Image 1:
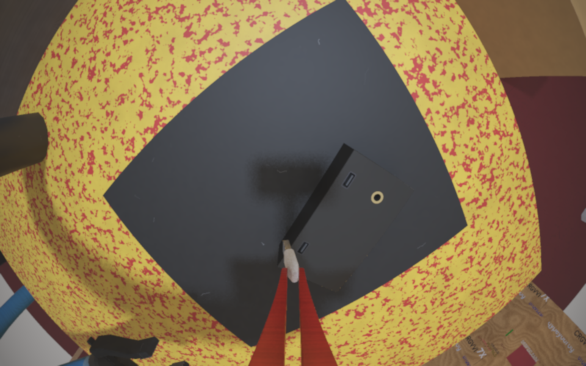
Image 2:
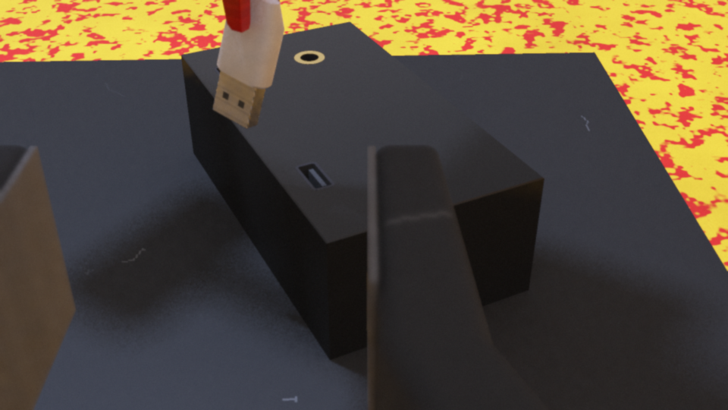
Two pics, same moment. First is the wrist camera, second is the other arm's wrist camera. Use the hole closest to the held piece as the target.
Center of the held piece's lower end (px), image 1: (285, 245)
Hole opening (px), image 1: (303, 247)
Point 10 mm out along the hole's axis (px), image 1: (303, 254)
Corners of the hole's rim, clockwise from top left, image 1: (304, 241), (309, 243), (301, 254), (296, 251)
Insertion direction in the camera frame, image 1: [0.00, -0.28, 0.96]
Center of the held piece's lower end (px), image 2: (234, 117)
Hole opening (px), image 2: (314, 175)
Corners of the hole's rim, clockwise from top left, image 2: (297, 167), (313, 163), (332, 184), (315, 189)
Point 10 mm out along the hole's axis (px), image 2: (313, 145)
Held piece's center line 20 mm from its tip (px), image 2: (250, 47)
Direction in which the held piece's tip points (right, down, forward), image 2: [-0.26, 0.84, 0.48]
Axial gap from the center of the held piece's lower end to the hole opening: 21 mm
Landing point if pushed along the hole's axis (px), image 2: (241, 183)
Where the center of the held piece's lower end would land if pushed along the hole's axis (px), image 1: (286, 233)

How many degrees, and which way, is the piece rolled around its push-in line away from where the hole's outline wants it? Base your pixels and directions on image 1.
30° counterclockwise.

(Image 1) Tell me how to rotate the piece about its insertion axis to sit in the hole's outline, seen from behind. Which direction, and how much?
Clockwise, 30 degrees

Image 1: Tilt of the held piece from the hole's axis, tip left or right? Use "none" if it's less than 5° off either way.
Left

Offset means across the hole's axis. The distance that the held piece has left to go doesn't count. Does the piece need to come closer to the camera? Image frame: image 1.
No.

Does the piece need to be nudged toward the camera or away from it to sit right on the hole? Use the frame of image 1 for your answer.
Away from it

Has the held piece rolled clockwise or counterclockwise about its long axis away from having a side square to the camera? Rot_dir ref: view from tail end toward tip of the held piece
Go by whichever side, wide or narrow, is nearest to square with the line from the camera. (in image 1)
Clockwise

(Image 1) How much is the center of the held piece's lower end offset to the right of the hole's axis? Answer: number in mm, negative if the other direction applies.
-14

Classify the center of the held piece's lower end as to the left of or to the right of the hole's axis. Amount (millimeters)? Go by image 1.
14 mm left

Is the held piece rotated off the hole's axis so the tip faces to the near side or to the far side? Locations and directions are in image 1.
Near side

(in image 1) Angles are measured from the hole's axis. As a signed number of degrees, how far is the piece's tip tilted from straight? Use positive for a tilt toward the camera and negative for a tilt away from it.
+11°

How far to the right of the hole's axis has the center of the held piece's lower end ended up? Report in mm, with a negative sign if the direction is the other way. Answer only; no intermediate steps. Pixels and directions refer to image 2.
-20

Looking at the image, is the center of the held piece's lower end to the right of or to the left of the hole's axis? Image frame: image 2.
Left
